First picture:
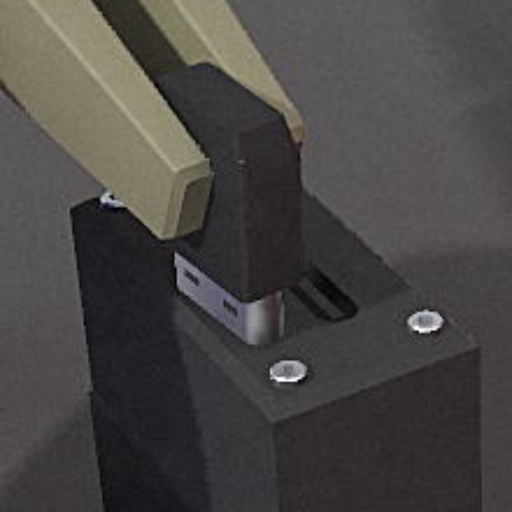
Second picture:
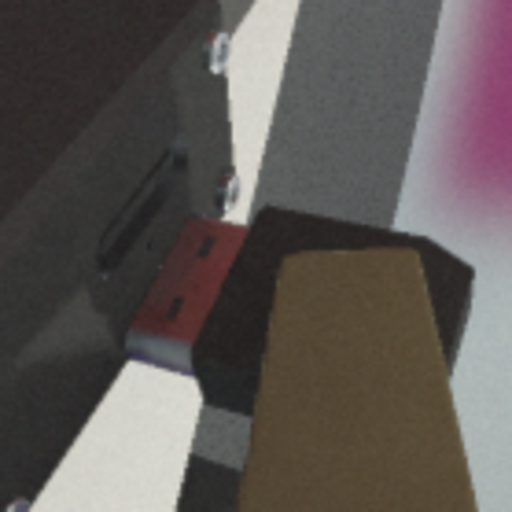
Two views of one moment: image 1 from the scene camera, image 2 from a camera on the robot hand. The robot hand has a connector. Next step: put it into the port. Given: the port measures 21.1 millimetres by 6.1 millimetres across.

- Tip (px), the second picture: (162, 284)
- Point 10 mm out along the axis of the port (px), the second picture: (230, 224)
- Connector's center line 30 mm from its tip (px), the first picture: (221, 125)
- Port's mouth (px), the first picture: (309, 284)
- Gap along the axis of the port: 0.5 mm
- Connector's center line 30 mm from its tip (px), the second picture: (414, 343)

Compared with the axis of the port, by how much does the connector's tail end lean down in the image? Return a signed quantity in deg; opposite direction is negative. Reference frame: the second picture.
-2
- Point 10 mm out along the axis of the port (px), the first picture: (306, 226)
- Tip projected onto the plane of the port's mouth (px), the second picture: (159, 283)

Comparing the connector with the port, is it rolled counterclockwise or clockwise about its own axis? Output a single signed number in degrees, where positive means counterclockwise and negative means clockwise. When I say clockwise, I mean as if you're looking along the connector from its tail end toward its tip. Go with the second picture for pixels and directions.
7
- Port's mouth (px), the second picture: (145, 203)
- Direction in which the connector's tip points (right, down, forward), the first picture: [-0.10, 0.81, 0.58]
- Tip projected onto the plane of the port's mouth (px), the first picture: (229, 312)

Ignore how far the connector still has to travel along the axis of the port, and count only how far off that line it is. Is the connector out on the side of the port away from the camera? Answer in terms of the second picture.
Yes

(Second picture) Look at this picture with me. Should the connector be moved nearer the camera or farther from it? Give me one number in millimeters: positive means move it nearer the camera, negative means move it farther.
+9.5 mm
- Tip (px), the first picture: (229, 309)
